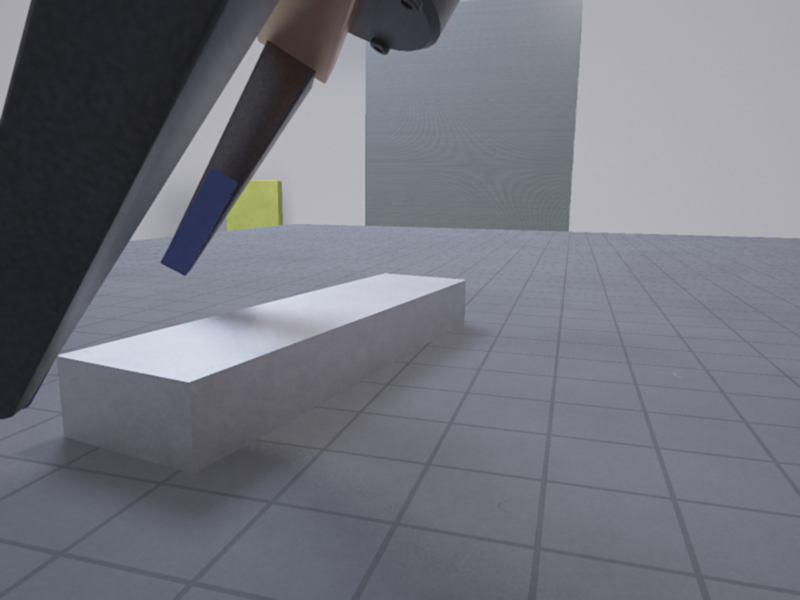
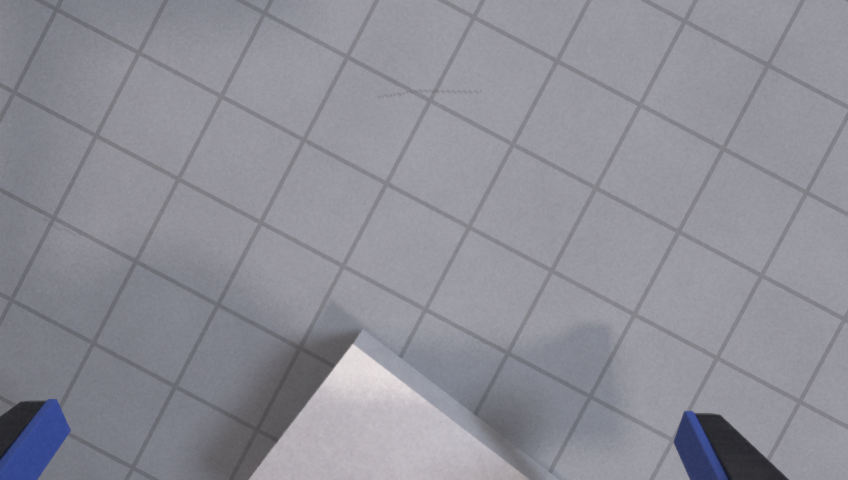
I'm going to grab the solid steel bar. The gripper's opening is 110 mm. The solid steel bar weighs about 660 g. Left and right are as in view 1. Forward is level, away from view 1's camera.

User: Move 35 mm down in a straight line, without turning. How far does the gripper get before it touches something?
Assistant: About 25 mm
